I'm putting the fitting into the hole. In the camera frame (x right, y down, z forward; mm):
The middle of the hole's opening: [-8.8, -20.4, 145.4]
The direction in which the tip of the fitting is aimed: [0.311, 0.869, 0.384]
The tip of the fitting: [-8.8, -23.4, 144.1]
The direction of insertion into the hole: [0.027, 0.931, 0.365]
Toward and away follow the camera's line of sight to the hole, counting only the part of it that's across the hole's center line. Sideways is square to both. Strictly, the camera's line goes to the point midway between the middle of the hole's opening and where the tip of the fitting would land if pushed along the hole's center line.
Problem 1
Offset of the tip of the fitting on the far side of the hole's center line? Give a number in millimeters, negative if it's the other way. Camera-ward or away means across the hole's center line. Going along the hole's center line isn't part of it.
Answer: -0.1

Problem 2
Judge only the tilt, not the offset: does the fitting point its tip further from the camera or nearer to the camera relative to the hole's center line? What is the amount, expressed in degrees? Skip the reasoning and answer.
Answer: further, 1.2 deg

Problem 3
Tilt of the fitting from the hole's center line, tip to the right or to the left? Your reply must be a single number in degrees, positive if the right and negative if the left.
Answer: 16.7

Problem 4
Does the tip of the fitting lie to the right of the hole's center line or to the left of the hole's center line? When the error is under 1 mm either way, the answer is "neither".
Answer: neither
